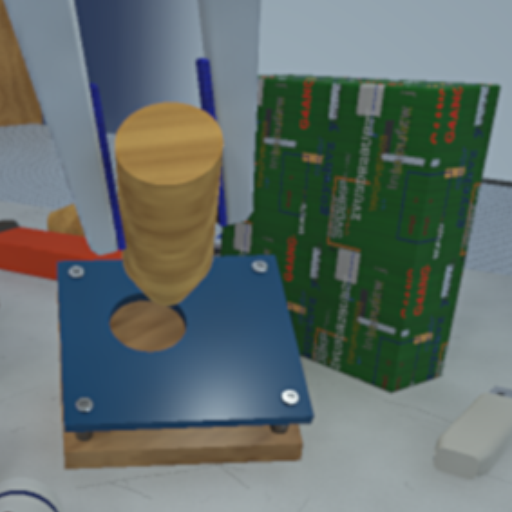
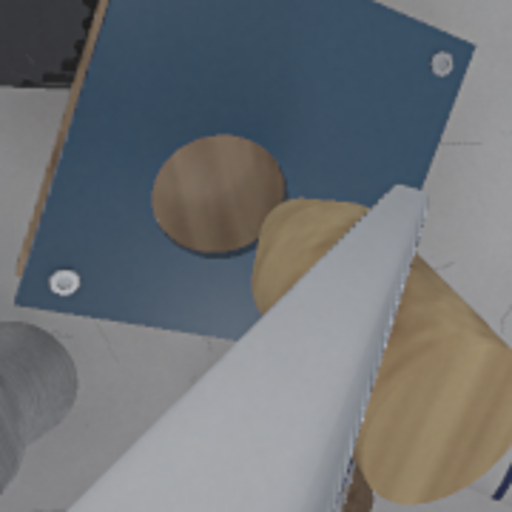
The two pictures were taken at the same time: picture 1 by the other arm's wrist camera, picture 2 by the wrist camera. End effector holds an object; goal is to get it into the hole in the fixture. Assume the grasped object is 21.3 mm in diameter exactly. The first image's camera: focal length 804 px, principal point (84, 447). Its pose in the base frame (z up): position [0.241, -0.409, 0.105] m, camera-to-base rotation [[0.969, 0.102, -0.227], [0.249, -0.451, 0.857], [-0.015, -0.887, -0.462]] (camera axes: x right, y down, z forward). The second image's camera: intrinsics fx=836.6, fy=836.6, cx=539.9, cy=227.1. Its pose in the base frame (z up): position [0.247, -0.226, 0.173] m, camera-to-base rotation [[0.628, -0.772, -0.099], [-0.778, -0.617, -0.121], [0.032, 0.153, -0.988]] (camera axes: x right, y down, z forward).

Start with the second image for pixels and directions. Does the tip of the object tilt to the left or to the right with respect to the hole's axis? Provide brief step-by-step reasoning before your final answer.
Tip at (295, 230)
30 mm back along its center line: (379, 336)
If it were straight, that would be at (358, 308)
The difference has a component of 20.7 px to the right
At about 7.99 px/mm, that's 20.7 / 7.99 = 2.6 mm
Its back end leans asin(2.6 / 30) = 5° that way, so its tip points to the left
Answer: left
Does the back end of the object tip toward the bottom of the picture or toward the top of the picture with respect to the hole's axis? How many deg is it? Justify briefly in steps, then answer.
Tip at (295, 230)
30 mm back along its center line: (379, 336)
If it were straight, that would be at (358, 308)
The difference has a component of 34.2 px toward the bottom of the picture
At about 7.22 px/mm, that's 34.2 / 7.22 = 4.7 mm
Its back end leans asin(4.7 / 30) = 9° that way, so its tip points toward the top of the picture
Answer: 9 degrees down
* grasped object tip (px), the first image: (167, 287)
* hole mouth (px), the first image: (148, 321)
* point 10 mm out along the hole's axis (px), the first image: (150, 296)
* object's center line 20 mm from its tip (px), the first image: (167, 236)
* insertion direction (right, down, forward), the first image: [-0.01, 0.54, 0.84]
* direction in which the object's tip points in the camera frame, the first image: [0.09, 0.40, 0.91]
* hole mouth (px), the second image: (222, 198)
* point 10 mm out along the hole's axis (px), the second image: (234, 216)
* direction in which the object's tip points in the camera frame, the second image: [-0.56, -0.44, 0.70]
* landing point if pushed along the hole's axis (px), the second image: (266, 193)
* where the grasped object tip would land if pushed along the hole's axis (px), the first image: (160, 339)
